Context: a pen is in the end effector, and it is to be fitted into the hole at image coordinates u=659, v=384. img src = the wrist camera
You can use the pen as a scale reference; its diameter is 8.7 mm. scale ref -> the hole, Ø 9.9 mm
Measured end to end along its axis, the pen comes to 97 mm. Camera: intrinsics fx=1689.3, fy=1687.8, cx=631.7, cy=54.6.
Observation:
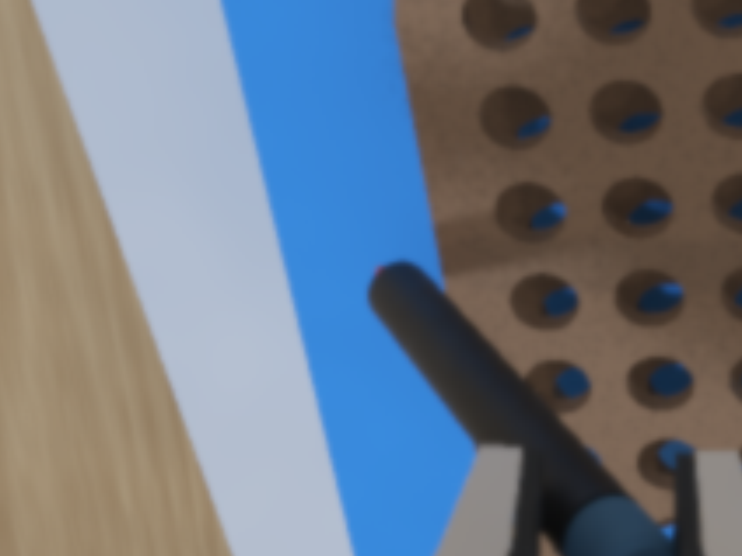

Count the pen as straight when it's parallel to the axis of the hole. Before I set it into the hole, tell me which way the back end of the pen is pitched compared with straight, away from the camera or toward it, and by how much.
Toward the camera by 23°
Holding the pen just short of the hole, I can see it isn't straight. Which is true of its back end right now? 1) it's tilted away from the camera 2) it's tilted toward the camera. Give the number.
2
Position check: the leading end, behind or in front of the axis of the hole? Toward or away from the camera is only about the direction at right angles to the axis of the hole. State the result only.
in front
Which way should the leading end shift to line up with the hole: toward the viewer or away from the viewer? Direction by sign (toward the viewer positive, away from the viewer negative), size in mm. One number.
-10
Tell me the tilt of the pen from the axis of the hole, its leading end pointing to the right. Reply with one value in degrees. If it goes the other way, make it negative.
-23
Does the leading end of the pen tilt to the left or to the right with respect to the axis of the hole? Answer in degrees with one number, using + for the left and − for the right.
+23
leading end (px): [379, 268]
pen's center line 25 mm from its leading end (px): [426, 324]
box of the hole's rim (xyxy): [625, 356, 693, 411]
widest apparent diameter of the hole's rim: 68 px
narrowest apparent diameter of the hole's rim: 54 px
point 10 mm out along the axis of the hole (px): [654, 429]
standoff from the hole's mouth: 2 mm
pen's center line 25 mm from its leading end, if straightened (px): [335, 379]
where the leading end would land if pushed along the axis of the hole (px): [382, 259]
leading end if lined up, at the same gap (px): [658, 393]
